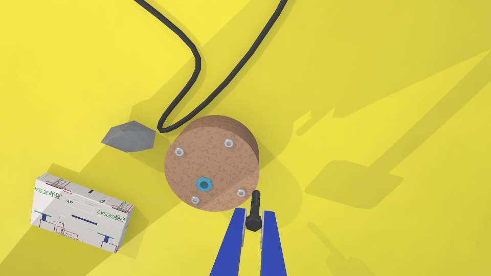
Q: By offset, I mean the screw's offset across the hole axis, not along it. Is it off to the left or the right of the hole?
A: right

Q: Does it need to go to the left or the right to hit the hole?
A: left

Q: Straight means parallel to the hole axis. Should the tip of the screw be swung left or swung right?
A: It should be swung left.

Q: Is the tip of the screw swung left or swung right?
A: It's swung right.
